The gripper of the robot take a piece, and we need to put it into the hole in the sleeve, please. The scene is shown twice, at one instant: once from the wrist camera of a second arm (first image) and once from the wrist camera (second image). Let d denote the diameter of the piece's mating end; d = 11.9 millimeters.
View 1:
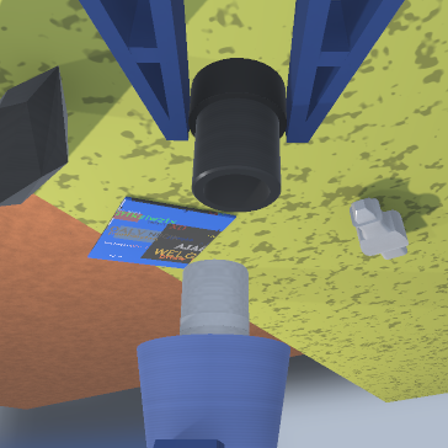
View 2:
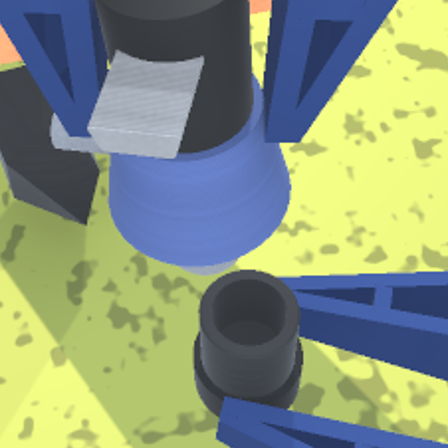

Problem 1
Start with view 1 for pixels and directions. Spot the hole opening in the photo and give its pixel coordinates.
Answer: (236, 192)

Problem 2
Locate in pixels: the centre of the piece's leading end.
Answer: (215, 270)

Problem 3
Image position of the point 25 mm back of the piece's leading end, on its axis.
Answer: (212, 420)

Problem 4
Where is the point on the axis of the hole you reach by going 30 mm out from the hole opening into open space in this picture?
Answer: (233, 362)

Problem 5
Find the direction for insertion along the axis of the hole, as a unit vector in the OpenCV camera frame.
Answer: [0.01, -0.85, 0.52]

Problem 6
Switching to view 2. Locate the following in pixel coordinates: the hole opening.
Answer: (249, 311)

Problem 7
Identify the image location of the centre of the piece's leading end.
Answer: (206, 243)

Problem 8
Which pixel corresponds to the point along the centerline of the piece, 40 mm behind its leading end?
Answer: (180, 56)

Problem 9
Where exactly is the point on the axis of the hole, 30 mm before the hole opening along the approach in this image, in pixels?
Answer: (252, 201)

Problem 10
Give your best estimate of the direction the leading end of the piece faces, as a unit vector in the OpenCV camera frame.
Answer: [0.11, 0.61, 0.79]

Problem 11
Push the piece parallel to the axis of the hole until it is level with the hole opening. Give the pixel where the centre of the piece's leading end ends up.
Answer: (208, 284)

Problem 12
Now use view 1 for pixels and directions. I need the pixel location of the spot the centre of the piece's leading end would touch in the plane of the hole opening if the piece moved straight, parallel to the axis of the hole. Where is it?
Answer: (218, 211)

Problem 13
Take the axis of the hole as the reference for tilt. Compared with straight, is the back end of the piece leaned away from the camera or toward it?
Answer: Away from the camera

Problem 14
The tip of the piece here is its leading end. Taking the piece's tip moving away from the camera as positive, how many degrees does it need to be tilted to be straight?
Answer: 3°

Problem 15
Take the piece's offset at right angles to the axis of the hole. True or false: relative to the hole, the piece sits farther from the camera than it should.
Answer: True

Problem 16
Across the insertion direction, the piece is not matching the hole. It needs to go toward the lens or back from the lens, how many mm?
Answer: Toward the lens, 7.7 mm.

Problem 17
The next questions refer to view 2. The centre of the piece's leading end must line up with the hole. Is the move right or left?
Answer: Right
